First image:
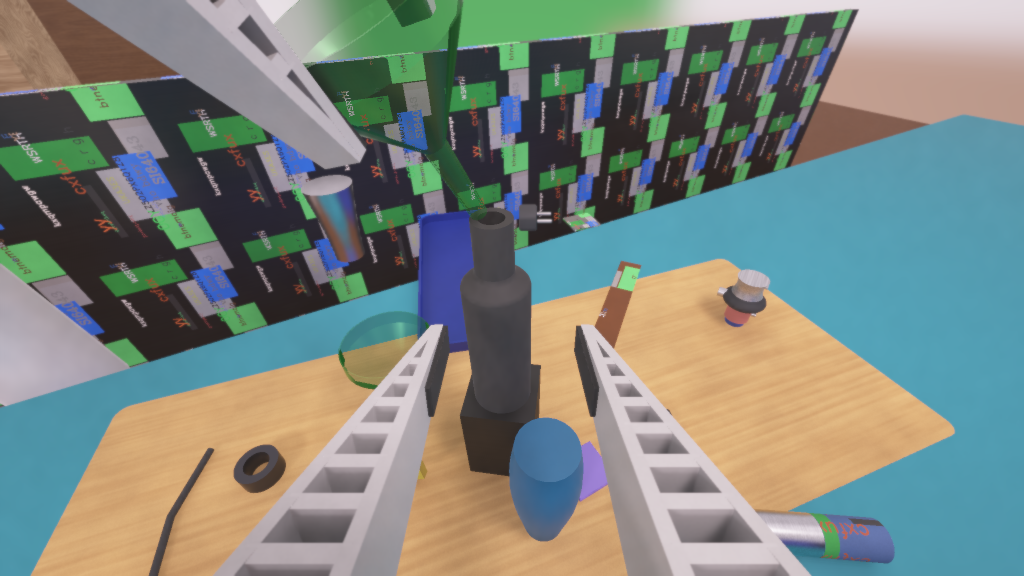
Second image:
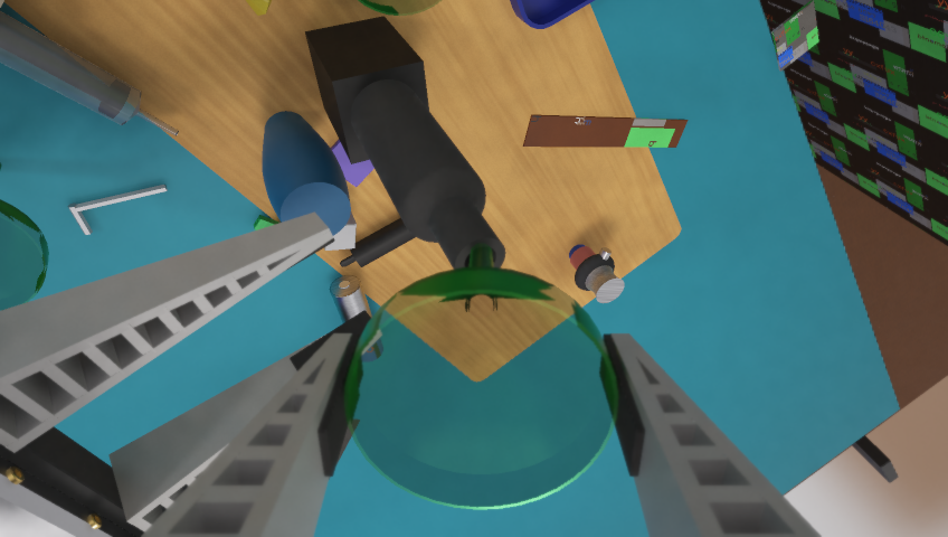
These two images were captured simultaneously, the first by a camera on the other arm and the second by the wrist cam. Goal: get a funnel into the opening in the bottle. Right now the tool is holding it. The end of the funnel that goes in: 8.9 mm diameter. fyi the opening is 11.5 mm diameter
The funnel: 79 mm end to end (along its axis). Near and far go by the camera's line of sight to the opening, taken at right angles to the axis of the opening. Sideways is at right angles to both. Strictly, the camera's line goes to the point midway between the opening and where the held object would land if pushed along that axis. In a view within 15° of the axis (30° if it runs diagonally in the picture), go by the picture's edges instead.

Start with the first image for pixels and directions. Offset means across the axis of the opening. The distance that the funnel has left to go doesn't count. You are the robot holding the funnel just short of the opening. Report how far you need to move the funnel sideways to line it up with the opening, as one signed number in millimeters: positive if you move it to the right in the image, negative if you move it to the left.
+4.8 mm
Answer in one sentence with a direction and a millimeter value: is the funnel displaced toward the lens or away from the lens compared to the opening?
It is displaced 0.9 mm away from the lens.
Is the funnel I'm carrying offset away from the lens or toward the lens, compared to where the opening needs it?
It's offset away from the lens.
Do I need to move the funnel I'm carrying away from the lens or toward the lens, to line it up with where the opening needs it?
I need to move it toward the lens.
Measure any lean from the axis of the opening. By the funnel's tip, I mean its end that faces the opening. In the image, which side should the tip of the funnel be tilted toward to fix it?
Left
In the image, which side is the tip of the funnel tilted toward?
Right
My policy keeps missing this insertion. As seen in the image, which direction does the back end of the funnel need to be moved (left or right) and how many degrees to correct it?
Right, 21.1 degrees
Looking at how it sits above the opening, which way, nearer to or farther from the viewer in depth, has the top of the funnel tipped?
Toward the viewer
